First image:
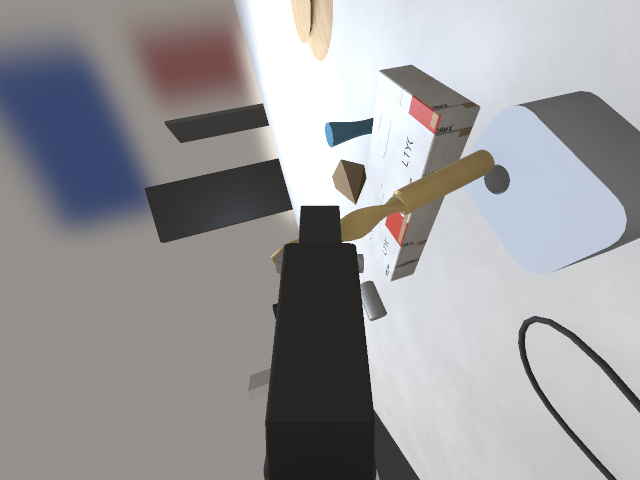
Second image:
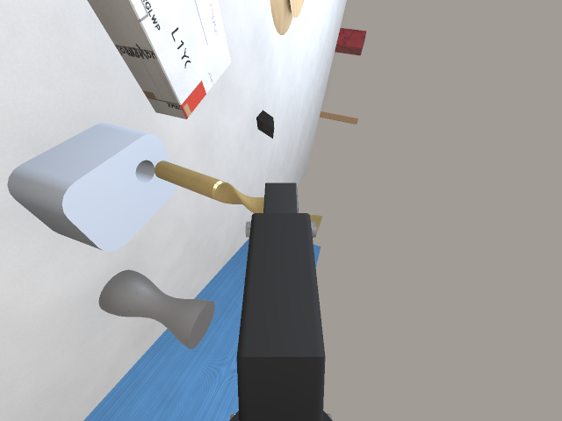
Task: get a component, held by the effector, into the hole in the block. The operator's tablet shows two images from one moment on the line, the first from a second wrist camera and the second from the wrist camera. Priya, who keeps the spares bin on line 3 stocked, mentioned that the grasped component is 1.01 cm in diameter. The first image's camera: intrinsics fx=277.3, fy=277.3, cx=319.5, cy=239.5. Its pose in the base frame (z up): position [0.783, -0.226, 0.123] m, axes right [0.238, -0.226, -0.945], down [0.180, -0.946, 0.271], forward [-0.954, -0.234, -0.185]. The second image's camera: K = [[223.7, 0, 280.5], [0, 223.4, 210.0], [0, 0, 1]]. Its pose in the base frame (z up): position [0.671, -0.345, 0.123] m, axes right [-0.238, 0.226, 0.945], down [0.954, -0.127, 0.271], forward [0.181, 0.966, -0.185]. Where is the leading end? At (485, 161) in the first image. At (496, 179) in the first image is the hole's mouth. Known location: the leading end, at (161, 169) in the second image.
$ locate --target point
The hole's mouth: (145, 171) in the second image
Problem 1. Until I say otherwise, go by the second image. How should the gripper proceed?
Tilt the component's tail end 4° up in the image and 10° farther from the camera, pivoting on its leading end. Shift the component 3.6 mm down in the image and 7.6 mm closer to the camera. Then push it straight in.
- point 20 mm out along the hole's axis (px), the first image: (453, 191)
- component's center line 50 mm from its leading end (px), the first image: (380, 213)
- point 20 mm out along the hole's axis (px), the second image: (178, 181)
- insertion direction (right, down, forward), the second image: [-0.94, -0.27, 0.18]
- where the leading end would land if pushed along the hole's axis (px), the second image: (157, 168)
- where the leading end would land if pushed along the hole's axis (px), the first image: (490, 159)

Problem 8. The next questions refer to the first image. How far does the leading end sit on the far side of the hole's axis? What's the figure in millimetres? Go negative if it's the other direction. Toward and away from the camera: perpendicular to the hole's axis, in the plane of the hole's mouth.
+1.0

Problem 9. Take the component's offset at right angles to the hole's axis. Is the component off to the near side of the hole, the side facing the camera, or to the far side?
far
